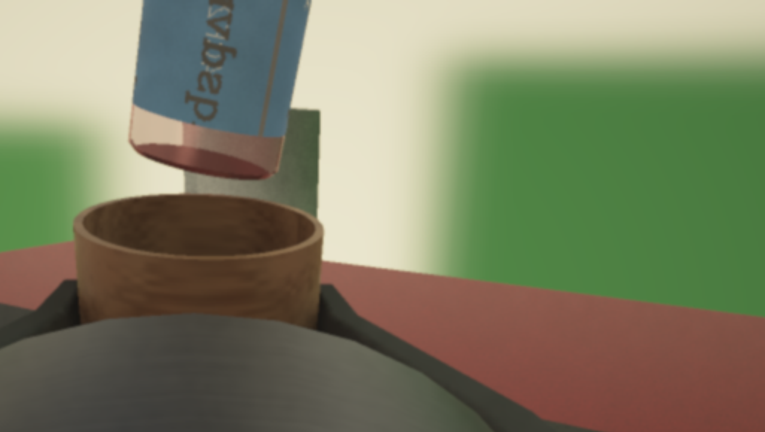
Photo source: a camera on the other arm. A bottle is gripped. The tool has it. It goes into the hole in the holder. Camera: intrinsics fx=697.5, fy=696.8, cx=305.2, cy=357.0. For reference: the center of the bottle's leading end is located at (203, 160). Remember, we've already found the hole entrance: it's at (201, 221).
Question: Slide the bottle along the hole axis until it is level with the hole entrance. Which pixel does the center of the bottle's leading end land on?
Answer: (203, 177)
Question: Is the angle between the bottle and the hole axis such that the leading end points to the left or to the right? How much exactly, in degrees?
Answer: 9° left
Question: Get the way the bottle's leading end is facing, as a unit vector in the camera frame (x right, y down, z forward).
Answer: [-0.21, 0.89, 0.41]
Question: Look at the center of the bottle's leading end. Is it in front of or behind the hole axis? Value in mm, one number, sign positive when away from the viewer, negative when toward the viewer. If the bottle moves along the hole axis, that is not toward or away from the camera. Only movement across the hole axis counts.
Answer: 51.5
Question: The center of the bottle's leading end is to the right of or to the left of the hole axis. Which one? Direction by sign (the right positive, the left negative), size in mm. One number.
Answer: 0.4
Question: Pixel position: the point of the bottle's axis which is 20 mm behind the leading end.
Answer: (214, 92)
